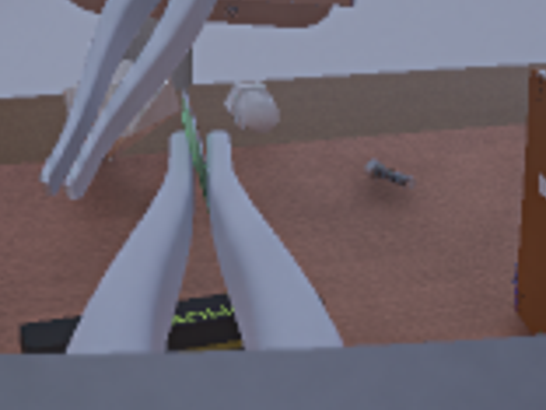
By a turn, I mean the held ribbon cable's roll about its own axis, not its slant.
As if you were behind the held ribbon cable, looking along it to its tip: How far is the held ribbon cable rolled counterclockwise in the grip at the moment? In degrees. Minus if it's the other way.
14.6
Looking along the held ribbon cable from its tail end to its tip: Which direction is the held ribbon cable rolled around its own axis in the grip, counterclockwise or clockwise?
counterclockwise
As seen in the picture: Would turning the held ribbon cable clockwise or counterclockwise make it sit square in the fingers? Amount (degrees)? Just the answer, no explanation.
clockwise, 14.6°
